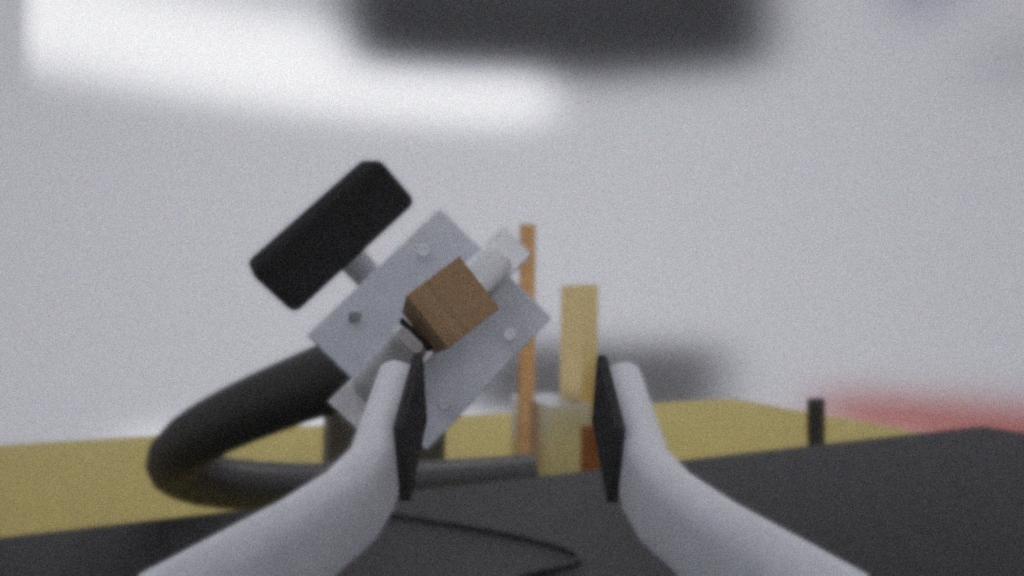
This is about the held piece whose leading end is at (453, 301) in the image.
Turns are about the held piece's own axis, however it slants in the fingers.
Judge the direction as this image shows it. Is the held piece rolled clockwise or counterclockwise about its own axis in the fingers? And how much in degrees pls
clockwise, 8 deg
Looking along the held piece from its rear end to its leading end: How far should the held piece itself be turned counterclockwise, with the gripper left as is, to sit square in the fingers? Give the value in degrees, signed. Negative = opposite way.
-8
